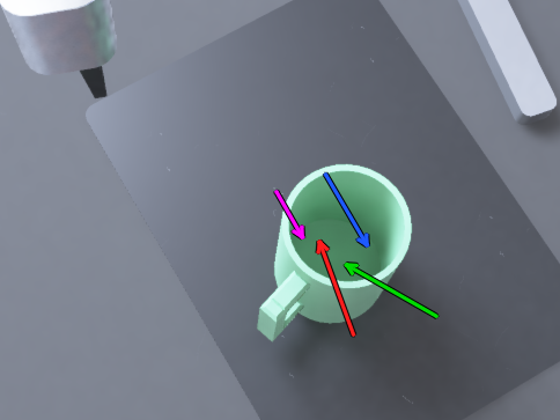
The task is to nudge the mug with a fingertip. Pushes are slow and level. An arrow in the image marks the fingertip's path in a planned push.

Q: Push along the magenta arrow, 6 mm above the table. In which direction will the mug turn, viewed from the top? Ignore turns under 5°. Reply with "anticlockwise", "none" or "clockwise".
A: none
